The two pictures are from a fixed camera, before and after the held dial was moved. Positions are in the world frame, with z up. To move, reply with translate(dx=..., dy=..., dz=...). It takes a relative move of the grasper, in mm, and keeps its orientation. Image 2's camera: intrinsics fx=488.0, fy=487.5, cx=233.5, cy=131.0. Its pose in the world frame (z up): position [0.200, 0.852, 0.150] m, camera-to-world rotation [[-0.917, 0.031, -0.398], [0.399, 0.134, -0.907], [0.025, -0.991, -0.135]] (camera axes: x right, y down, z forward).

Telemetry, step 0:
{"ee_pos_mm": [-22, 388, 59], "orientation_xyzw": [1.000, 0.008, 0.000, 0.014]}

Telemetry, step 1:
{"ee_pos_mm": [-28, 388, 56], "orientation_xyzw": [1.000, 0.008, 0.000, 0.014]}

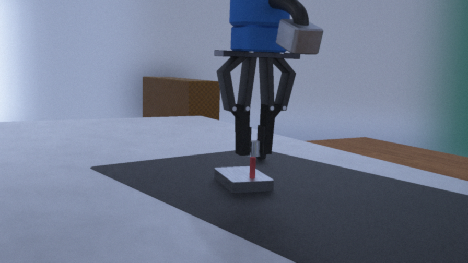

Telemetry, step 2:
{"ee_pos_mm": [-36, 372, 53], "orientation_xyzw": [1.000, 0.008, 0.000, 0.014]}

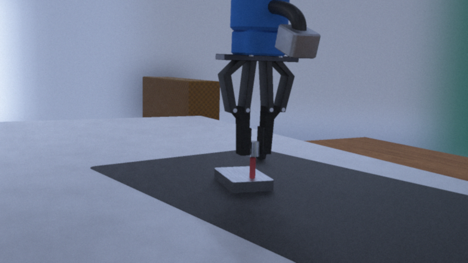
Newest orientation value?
[1.000, 0.008, 0.000, 0.014]

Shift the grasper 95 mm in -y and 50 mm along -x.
translate(dx=-50, dy=-95, dz=0)

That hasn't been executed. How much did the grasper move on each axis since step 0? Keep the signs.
[-14, -16, -6]
